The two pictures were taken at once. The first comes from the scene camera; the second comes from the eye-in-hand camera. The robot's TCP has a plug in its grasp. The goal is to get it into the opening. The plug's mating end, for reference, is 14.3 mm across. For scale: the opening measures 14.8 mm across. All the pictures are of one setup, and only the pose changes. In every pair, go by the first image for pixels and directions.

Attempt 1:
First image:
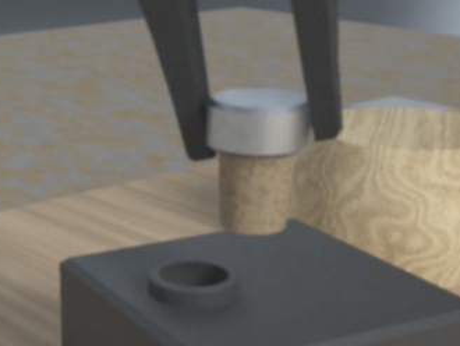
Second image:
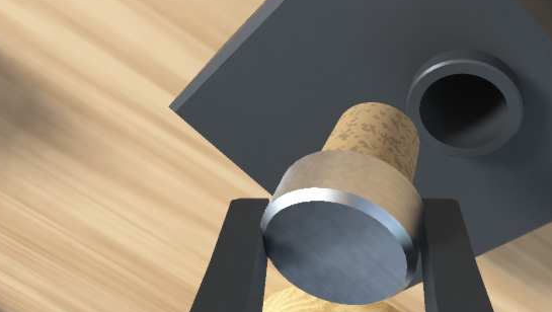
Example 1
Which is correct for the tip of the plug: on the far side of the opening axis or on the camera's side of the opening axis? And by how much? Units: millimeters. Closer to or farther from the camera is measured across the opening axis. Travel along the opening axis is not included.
camera's side, 4.2 mm
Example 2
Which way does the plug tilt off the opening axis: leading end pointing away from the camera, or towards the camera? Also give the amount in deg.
0°
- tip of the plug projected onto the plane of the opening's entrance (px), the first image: [248, 283]

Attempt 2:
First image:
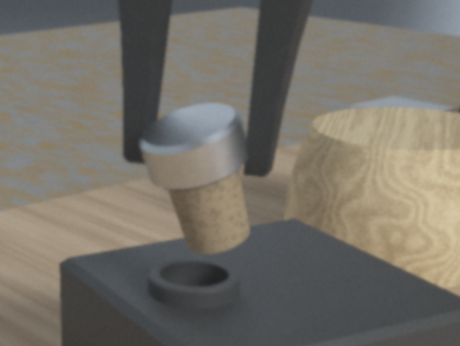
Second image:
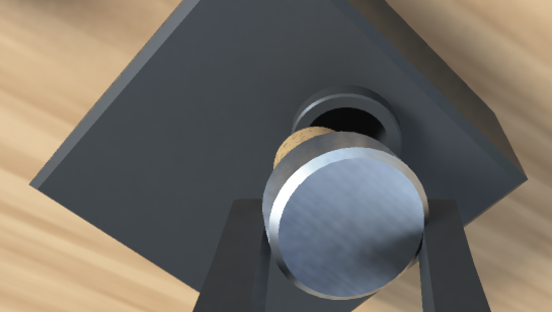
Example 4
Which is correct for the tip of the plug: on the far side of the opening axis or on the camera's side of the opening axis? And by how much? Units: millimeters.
camera's side, 2.6 mm
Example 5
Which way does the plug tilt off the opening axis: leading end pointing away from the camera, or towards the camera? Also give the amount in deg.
away, 10°
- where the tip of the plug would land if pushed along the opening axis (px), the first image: [215, 279]

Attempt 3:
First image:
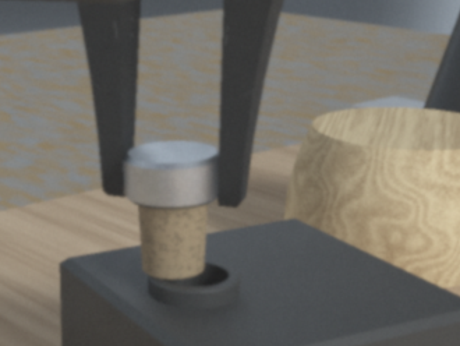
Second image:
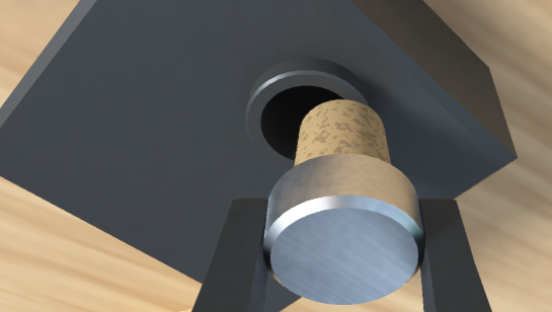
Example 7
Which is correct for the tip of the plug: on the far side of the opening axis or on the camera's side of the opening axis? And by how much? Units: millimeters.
far side, 2.6 mm
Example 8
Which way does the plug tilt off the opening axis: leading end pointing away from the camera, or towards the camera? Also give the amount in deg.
0°
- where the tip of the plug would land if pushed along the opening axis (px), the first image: [173, 269]

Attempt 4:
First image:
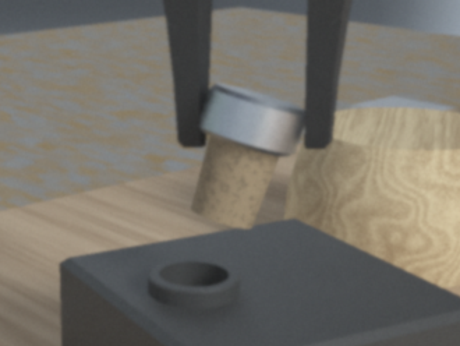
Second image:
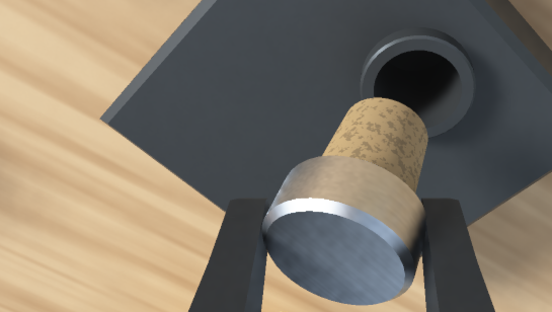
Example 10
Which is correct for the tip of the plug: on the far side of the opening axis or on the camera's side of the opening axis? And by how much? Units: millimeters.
camera's side, 0.4 mm
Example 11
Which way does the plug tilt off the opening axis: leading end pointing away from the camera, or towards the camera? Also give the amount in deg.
towards, 7°
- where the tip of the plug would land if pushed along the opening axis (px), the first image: [218, 275]

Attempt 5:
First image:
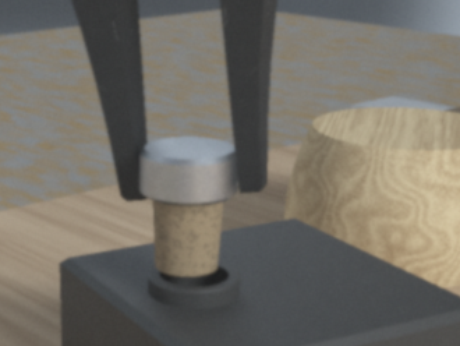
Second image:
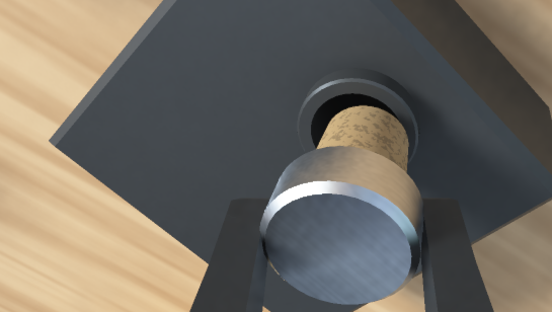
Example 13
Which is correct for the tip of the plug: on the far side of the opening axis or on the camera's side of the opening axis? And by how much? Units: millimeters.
far side, 0.6 mm
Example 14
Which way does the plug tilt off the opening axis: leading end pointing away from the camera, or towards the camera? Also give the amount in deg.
0°
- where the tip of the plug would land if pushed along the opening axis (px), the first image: [185, 272]
